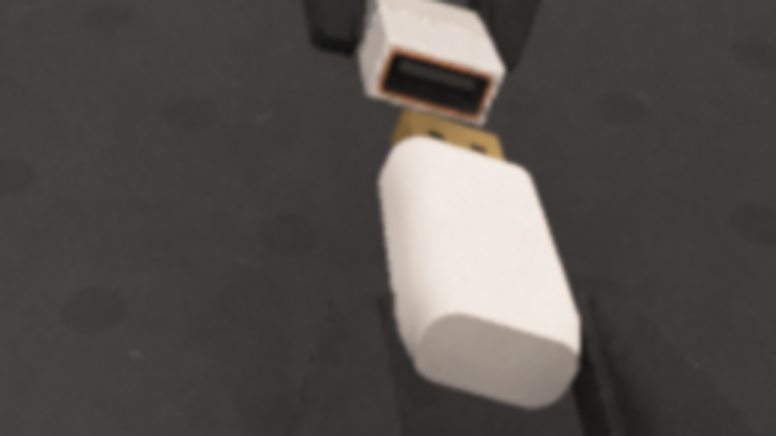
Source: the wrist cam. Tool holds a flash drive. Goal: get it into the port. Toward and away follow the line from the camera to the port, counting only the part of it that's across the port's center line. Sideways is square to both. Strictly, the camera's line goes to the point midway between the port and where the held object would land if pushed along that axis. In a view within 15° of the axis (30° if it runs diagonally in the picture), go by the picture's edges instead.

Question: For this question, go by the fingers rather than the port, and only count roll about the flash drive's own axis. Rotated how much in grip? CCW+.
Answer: -18°
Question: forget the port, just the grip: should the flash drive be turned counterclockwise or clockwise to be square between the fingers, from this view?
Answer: counterclockwise
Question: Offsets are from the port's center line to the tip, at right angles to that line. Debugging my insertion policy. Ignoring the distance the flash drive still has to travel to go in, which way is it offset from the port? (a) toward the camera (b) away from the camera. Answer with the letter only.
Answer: b
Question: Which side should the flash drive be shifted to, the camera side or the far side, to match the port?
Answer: The camera side, 4.6 mm.
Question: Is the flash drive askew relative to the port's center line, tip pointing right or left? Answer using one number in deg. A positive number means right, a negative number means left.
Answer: +2
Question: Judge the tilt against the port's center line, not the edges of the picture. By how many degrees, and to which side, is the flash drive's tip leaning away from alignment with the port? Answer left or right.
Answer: 2 degrees, right
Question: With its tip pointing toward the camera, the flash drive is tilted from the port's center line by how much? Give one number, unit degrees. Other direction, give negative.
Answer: +3
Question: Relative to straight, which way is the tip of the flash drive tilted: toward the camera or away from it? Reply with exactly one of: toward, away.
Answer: toward
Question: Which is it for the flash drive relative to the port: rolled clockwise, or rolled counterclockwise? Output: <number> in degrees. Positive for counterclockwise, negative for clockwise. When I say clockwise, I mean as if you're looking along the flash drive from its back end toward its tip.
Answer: -2
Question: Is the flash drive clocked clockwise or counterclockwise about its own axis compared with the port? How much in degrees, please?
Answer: 2° clockwise
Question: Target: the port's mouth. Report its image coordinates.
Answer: (435, 84)
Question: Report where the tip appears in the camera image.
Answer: (444, 137)
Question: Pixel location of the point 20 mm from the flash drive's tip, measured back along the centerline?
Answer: (463, 220)
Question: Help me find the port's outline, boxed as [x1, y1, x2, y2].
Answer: [379, 50, 491, 117]
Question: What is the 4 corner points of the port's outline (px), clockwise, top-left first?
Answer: (393, 50), (491, 78), (476, 117), (379, 89)
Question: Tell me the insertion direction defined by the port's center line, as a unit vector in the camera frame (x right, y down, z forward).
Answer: [0.01, -0.51, 0.86]
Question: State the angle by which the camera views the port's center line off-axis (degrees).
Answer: 22
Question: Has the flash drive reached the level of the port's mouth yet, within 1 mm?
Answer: No
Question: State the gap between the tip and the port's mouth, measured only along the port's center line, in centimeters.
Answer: 0.56
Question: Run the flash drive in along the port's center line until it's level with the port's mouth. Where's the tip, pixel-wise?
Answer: (438, 119)
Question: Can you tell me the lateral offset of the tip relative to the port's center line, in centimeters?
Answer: 0.47
